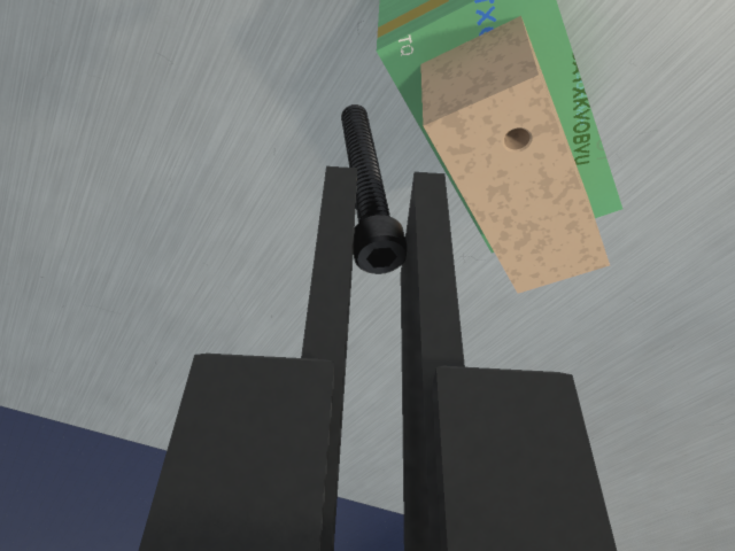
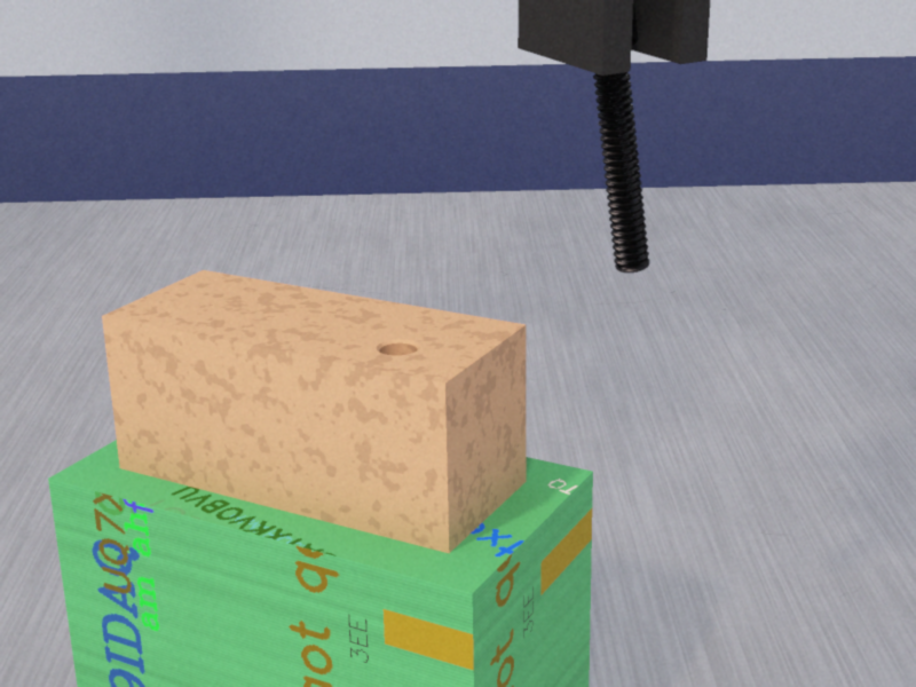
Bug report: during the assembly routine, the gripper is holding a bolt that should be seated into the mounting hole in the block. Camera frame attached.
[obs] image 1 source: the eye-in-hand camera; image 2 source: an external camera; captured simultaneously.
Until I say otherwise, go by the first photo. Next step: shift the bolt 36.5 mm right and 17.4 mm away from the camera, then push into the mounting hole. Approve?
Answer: Not yet. Swing the bolt's rear end 9.2° left, pivoting on its tip. Then make that move, and slide it straight in.
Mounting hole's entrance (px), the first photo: (517, 140)
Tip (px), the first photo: (354, 115)
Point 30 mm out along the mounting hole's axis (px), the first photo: (535, 224)
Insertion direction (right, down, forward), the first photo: [0.03, -0.74, 0.67]
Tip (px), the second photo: (632, 266)
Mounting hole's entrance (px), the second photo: (398, 347)
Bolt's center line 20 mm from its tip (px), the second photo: (620, 153)
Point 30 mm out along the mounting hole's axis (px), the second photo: (391, 166)
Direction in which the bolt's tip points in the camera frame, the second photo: [0.15, 0.88, 0.44]
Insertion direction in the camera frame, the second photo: [0.02, 0.93, 0.36]
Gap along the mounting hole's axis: 9.6 mm
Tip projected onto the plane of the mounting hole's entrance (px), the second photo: (630, 320)
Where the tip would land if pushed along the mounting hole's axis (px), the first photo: (356, 92)
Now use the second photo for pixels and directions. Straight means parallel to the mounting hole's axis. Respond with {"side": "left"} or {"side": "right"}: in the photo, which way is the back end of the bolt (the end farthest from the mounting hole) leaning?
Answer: {"side": "left"}
